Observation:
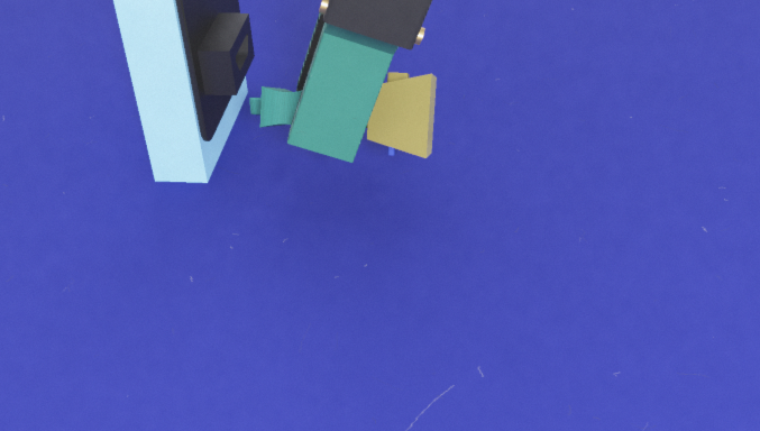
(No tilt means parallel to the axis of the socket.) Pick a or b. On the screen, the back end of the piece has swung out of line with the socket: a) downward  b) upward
a
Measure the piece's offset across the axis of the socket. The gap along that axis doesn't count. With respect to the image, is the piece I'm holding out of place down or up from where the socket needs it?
down
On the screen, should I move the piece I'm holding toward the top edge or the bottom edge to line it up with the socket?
top
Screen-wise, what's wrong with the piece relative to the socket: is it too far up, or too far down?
It's too far down on the screen.
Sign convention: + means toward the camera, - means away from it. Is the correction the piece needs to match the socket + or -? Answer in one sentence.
The correction is -.
